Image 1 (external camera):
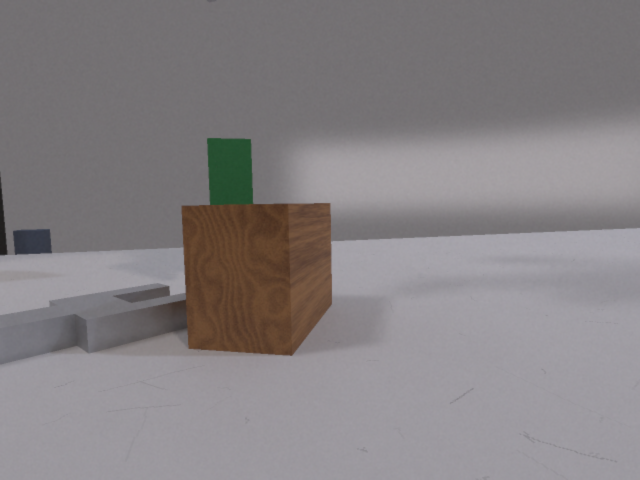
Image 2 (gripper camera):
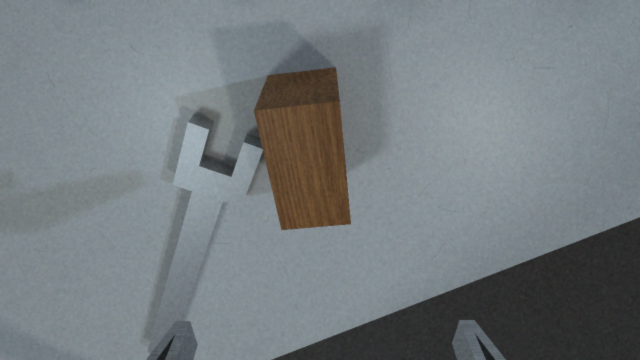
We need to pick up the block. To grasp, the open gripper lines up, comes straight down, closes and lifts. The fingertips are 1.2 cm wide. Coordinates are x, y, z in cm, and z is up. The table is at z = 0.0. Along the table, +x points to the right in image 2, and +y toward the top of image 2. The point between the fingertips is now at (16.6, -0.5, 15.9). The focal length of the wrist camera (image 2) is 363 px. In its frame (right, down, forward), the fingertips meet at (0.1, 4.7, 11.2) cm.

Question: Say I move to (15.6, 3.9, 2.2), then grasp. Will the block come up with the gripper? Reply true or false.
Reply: false
